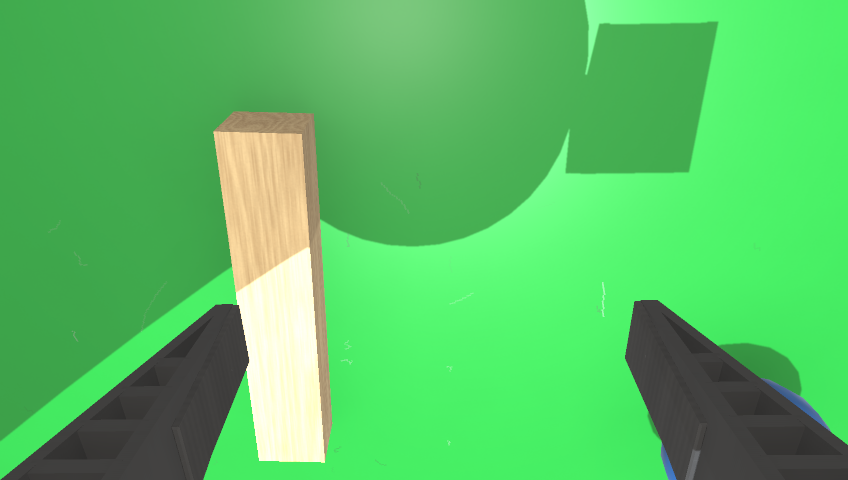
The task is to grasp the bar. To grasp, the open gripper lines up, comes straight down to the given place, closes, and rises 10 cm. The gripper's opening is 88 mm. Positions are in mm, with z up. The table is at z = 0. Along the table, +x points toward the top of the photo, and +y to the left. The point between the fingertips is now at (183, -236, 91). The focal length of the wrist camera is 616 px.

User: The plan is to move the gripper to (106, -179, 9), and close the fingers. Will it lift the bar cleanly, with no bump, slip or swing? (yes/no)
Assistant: yes
